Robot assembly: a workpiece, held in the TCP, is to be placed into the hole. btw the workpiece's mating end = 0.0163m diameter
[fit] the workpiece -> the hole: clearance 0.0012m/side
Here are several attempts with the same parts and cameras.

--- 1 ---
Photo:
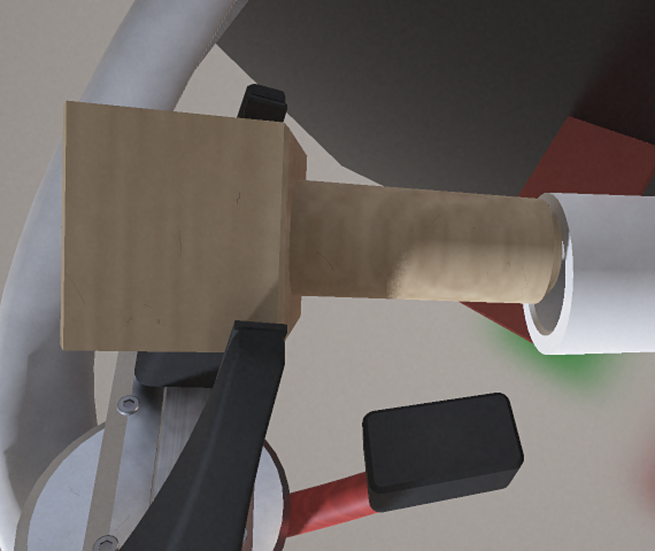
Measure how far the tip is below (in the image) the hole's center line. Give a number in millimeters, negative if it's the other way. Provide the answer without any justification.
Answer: -3.5
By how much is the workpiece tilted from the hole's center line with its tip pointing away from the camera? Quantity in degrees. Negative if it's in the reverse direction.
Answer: 0
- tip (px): [548, 252]
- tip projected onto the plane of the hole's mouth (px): [551, 252]

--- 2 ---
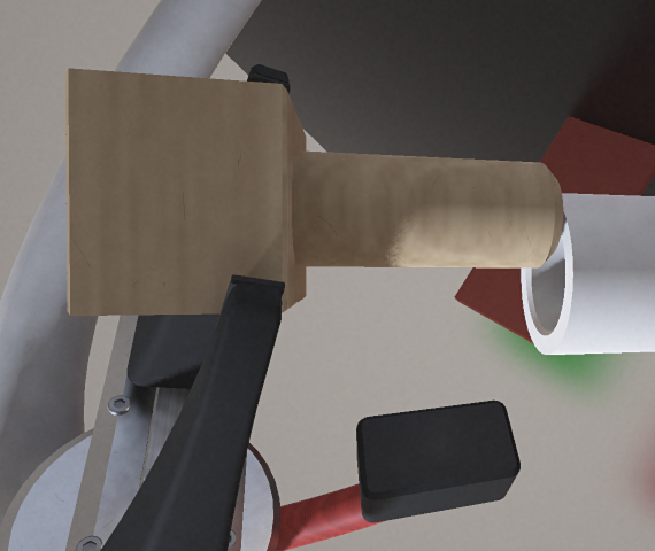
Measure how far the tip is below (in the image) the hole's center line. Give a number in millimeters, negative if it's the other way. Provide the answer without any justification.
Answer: -9.2
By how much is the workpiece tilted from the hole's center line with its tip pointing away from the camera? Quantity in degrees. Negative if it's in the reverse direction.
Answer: 0
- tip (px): [549, 216]
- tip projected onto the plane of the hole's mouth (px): [550, 216]

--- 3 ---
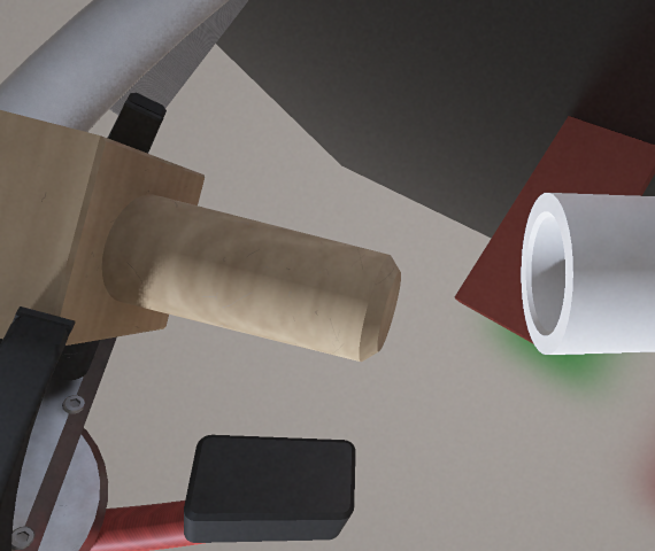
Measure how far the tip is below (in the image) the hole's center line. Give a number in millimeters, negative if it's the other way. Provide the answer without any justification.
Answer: 5.7
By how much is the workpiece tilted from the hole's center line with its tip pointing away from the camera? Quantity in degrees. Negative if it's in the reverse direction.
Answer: -11
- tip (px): [389, 311]
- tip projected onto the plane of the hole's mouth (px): [548, 309]

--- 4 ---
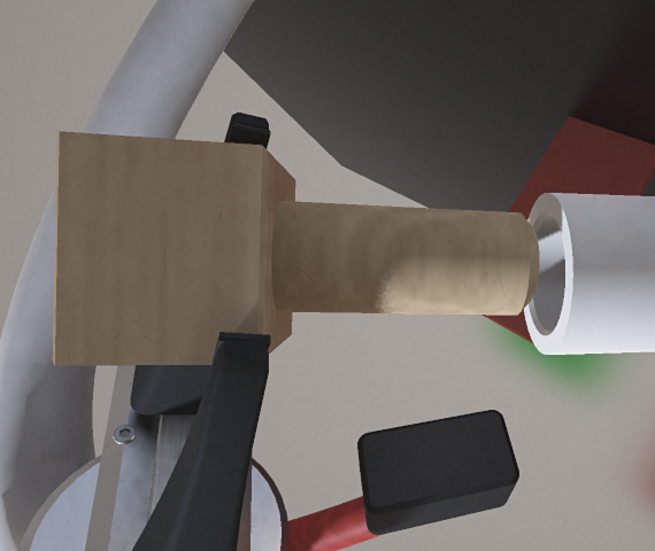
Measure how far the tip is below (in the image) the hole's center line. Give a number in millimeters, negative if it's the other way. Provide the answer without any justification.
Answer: -1.5
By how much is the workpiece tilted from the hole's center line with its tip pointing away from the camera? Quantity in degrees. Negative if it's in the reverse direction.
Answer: -2
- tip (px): [528, 264]
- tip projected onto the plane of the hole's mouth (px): [545, 264]
